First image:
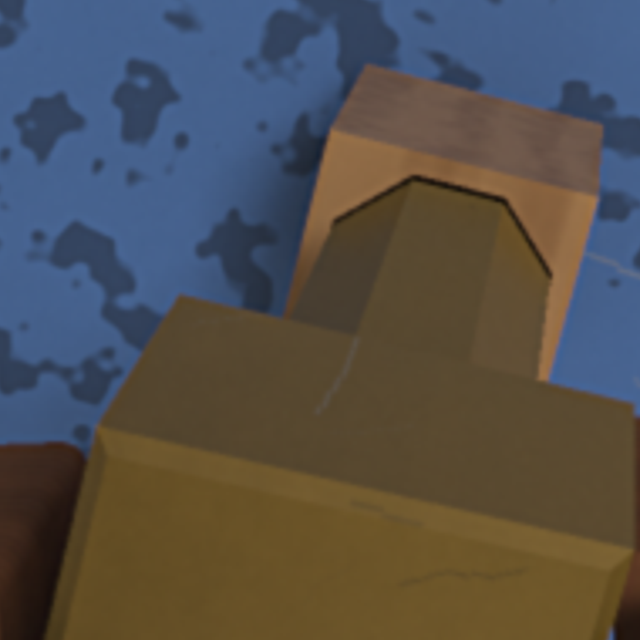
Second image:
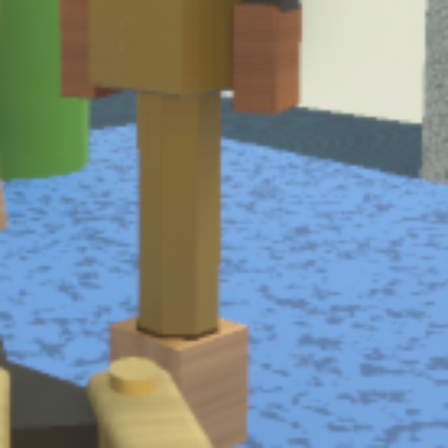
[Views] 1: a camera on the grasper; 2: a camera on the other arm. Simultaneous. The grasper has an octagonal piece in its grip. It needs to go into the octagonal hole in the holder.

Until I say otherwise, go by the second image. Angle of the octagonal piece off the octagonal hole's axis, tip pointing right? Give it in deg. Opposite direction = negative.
0.1
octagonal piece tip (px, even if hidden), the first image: [432, 291]
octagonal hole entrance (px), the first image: [432, 290]
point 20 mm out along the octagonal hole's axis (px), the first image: [410, 367]
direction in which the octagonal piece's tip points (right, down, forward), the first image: [-0.10, -0.22, 0.97]
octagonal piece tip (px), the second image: [178, 325]
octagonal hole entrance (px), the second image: [178, 325]
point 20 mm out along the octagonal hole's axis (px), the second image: [178, 240]
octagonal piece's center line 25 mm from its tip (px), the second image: [178, 217]
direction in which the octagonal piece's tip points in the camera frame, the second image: [0.01, 0.99, 0.14]
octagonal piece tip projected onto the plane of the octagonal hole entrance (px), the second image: [178, 325]
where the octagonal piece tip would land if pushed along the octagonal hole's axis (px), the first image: [432, 290]
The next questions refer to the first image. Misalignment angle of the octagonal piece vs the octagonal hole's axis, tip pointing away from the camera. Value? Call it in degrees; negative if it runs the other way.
-0.2
